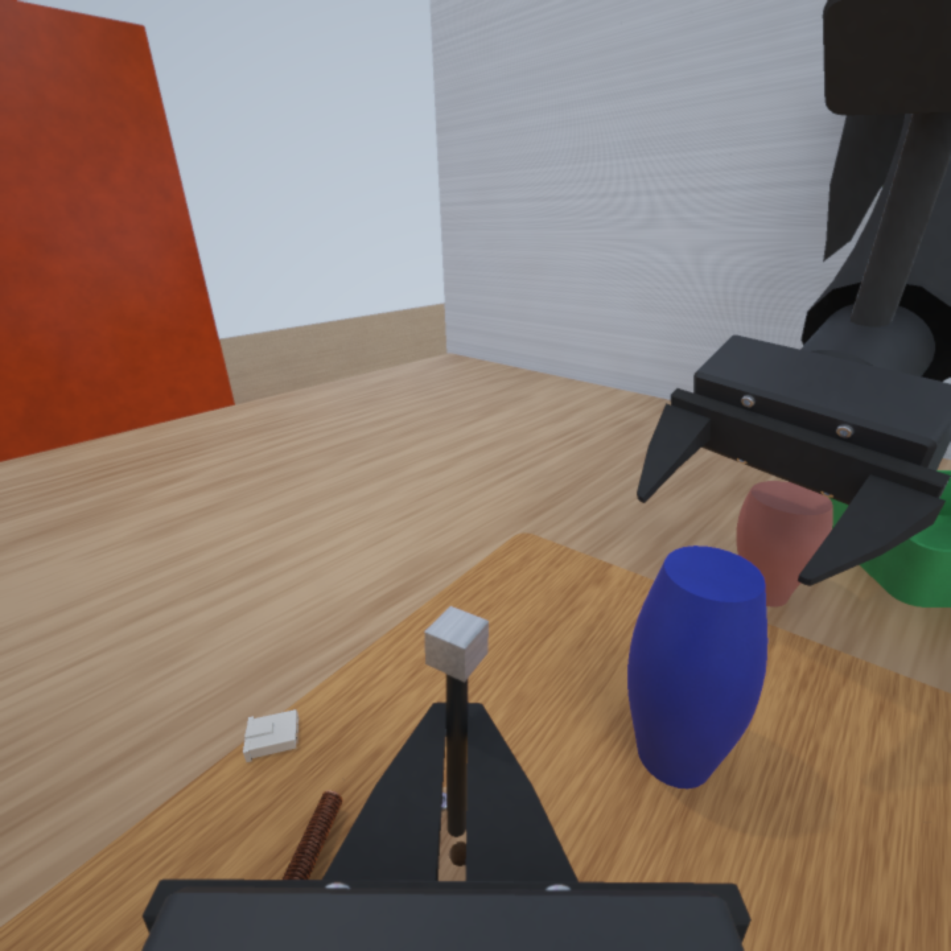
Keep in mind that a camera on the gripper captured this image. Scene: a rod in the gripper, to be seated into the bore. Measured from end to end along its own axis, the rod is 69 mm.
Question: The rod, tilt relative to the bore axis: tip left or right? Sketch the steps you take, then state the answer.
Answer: Tip at (456, 827)
50 mm back along its center line: (456, 690)
If it were straight, that would be at (447, 699)
The difference has a component of 9.7 px right
At about 4.27 px/mm, that's 9.7 / 4.27 = 2.3 mm
Its back end leans asin(2.3 / 50) = 3° that way, so its tip points left
Answer: Left
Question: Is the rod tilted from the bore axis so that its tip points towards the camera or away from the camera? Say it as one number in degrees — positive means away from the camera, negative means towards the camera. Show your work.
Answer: If it were straight, the rod would be seen about 30° from end-on
It's seen about 33° from end-on
Its back end leans 33 - 30 = 3° away from the camera, so its tip points towards the camera
Answer: -3
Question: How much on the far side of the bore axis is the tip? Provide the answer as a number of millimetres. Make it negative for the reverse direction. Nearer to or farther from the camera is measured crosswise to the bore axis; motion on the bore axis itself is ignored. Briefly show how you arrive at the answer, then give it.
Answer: Tip at (456, 827), bore at (460, 853)
Gap along the axis ≈ 10.2 mm
Pushed straight in, it lands at (458, 849)
Its miss has a component of 4.3 px away from the camera
Scale that way ≈ 3.83 px/mm
Offset = 4.3 / 3.83 = 1.1 mm
Answer: 1.1
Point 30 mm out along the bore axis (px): (456, 785)
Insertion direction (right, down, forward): [0.03, 0.90, 0.44]
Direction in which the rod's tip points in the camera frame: [-0.02, 0.92, 0.40]
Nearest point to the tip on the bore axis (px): (459, 831)
